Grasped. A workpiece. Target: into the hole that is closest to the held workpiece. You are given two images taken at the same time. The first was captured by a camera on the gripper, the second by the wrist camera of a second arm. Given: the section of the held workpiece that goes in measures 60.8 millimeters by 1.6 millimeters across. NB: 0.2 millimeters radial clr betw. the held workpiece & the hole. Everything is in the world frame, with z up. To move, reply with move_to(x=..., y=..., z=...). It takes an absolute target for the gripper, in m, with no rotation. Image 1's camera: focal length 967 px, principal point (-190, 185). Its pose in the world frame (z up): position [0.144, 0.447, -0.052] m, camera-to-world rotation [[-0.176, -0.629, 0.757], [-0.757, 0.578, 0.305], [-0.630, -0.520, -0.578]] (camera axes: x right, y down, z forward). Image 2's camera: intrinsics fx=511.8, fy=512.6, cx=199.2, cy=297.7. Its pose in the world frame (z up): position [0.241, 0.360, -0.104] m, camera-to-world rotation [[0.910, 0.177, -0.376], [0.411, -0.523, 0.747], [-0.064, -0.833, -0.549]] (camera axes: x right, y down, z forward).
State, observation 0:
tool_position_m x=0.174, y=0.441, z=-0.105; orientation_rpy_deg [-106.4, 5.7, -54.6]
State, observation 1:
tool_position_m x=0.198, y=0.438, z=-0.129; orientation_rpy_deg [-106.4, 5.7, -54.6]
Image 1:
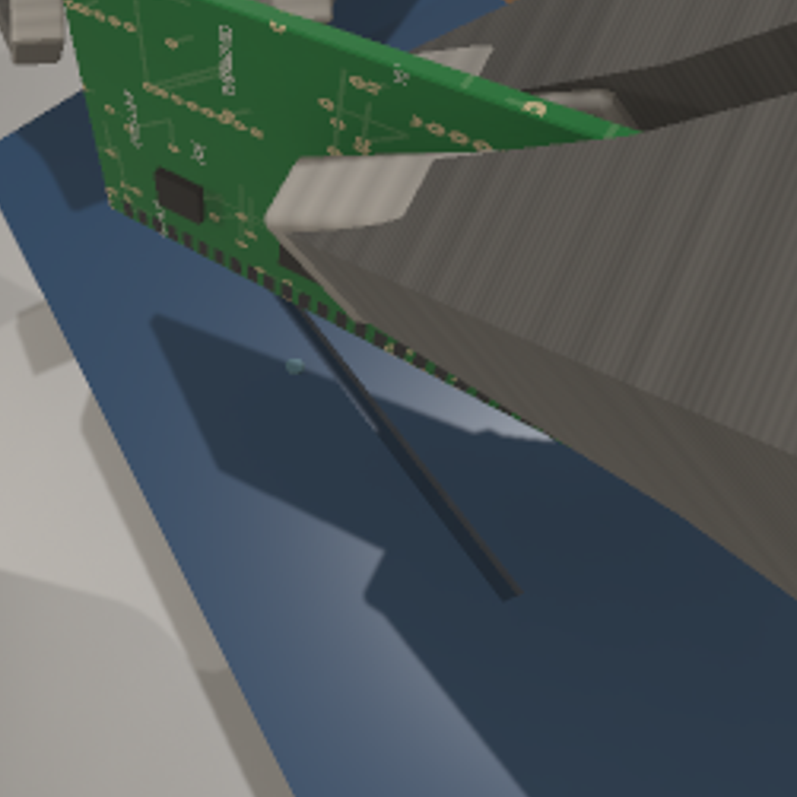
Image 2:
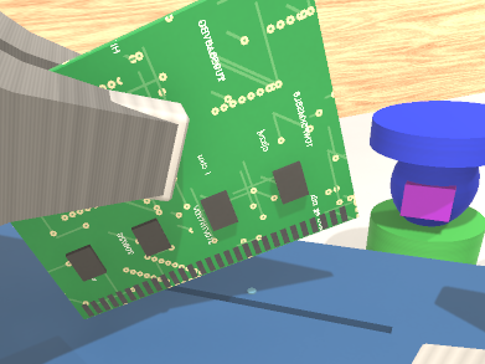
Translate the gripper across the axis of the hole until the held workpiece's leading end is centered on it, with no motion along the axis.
move_to(x=0.203, y=0.441, z=-0.129)

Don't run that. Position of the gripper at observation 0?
x=0.174, y=0.441, z=-0.105

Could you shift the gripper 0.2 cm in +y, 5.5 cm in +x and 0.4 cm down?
move_to(x=0.253, y=0.440, z=-0.133)
